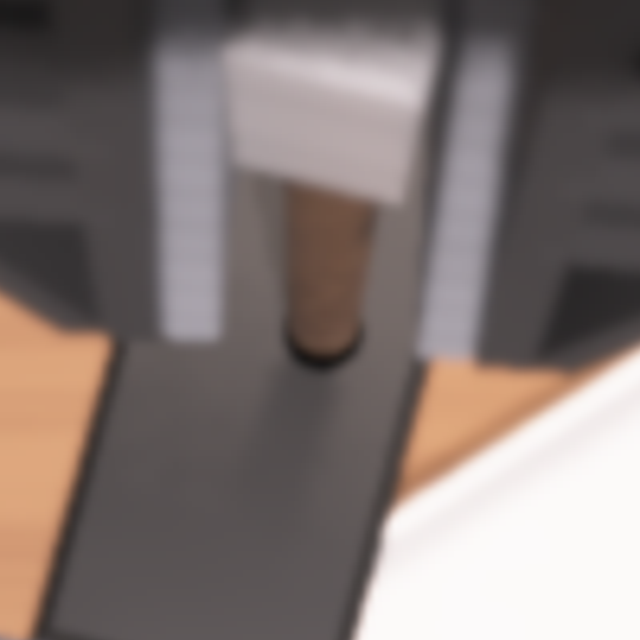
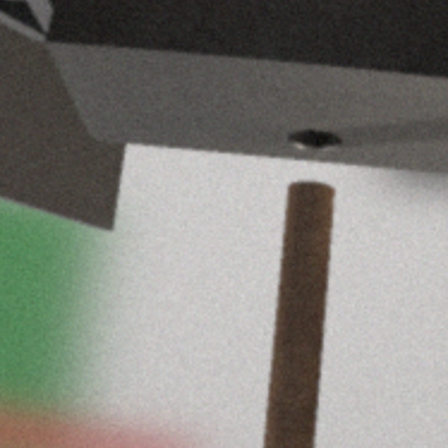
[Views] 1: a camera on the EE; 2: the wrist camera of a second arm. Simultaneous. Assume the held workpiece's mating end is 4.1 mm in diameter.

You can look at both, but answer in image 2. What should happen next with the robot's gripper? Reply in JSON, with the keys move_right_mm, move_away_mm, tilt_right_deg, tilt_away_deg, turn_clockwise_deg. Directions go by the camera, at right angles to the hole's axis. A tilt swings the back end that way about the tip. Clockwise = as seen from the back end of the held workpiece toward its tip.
{"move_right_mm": 0.0, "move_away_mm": 0.0, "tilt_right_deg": 0, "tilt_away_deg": 0, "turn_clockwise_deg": 0}
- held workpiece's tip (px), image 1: (323, 317)
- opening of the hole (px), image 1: (322, 331)
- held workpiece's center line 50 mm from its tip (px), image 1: (342, 43)
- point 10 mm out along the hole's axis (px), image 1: (325, 298)
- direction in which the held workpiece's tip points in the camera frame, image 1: [0.00, 0.06, 1.00]
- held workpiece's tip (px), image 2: (311, 188)
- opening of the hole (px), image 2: (315, 140)
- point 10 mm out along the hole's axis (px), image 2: (306, 249)
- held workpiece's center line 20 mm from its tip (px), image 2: (291, 421)
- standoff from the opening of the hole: 4.5 mm
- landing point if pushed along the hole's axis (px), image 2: (315, 140)
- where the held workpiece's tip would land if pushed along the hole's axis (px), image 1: (322, 331)

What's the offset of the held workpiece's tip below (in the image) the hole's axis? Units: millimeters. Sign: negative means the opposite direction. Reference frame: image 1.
0.0
